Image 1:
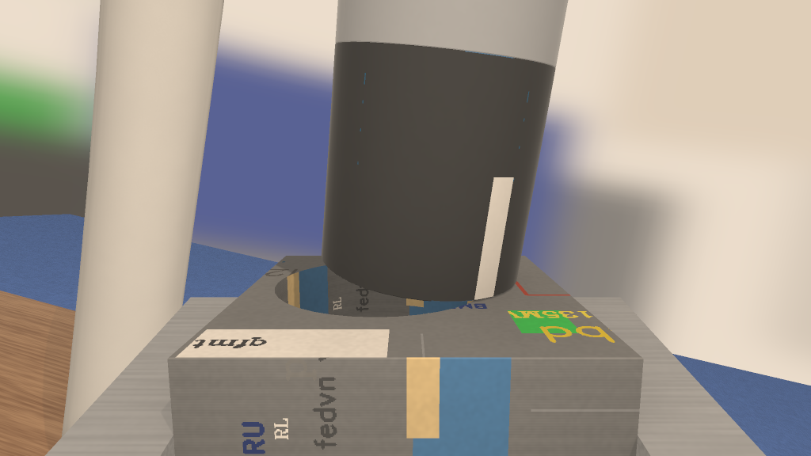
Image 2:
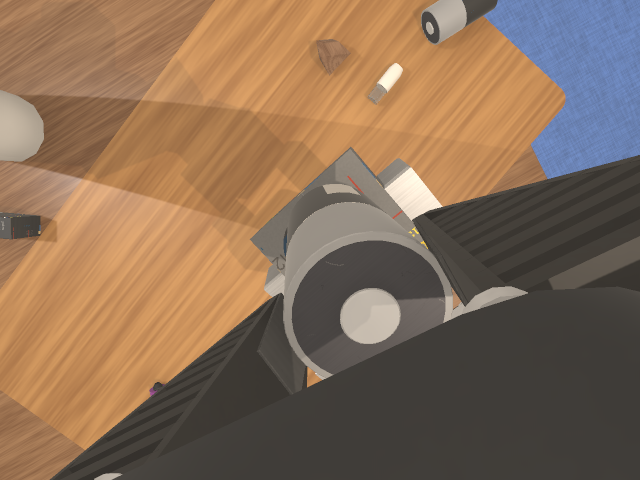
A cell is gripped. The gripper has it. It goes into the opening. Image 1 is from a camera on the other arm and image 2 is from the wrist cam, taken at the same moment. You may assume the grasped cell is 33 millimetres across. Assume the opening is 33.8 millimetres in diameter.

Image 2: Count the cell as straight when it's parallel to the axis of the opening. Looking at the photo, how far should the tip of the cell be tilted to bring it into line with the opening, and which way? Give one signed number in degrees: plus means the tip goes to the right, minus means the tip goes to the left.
9°
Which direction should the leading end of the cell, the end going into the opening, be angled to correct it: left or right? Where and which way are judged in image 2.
right
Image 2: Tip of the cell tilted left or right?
Left
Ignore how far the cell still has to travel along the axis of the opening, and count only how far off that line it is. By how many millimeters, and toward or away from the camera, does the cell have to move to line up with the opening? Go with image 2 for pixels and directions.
7.4 mm away from the camera.
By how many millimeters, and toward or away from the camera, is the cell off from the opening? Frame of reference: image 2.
7.4 mm toward the camera.
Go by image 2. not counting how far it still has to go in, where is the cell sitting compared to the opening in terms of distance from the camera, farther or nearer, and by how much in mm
nearer, 7.4 mm
